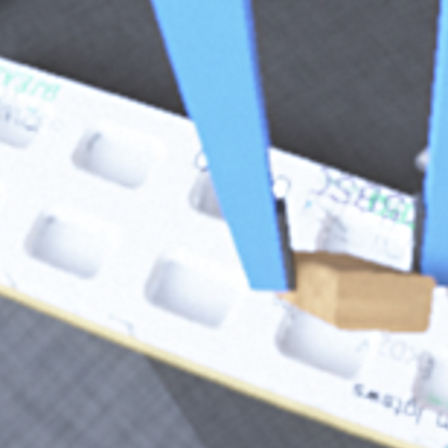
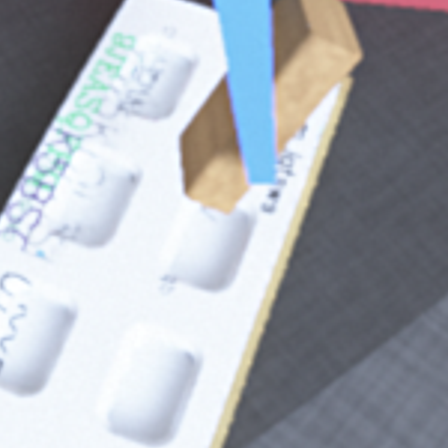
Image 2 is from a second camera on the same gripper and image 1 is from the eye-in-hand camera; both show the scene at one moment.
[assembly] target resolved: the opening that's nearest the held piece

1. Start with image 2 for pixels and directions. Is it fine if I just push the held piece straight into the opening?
No. Swing the held piece's back end 27° left and 21° towards the camera, pivoting on its leading end. Twist it 21° clockwise, as seen from its back end. Shift the held piece 2 mm right and 5 mm away from the camera. Then push it straight in.

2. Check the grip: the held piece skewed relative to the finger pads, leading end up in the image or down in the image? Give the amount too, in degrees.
21° down
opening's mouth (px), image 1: (327, 338)
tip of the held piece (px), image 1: (313, 274)
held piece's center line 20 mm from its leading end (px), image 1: (347, 288)
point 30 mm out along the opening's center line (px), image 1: (334, 293)
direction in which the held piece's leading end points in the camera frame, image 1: [-0.36, -0.14, 0.92]
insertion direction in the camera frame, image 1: [-0.08, 0.37, 0.92]
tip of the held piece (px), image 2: (203, 173)
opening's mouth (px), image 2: (209, 237)
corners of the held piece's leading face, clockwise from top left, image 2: (176, 131), (222, 150), (232, 217), (182, 199)
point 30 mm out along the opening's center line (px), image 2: (216, 165)
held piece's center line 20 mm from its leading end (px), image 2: (264, 95)
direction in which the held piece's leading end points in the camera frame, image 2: [-0.61, 0.68, 0.41]
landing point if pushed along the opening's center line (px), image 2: (198, 256)
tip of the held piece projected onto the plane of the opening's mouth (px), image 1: (308, 328)

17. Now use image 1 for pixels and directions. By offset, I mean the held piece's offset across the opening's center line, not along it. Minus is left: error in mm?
-5 mm
